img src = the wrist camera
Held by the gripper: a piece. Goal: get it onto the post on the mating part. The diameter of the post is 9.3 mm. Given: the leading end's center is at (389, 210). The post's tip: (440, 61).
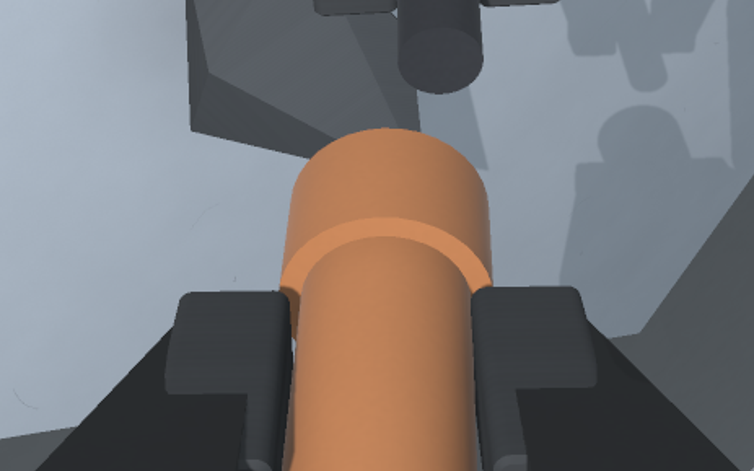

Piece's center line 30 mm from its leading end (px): (381, 422)
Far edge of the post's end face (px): (440, 94)
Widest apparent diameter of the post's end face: 86 px
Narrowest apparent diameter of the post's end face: 66 px
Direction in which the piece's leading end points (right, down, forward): [0.02, -0.69, 0.72]
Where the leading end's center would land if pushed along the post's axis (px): (388, 85)
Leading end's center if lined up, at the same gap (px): (445, 187)
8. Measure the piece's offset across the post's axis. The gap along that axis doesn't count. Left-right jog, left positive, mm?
-5.7 mm
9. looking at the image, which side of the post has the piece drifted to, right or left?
left
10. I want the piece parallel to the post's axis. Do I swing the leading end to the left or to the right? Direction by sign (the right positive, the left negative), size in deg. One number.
-1
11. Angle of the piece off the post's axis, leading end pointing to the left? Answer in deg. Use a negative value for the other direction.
-1
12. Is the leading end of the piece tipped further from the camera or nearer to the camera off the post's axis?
Further
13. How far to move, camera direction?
3.2 mm toward the camera.
